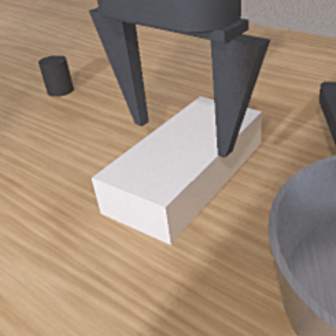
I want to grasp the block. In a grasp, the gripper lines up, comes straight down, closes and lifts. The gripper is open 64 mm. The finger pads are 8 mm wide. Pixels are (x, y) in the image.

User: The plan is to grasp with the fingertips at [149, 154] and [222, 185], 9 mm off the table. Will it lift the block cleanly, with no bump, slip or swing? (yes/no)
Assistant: yes
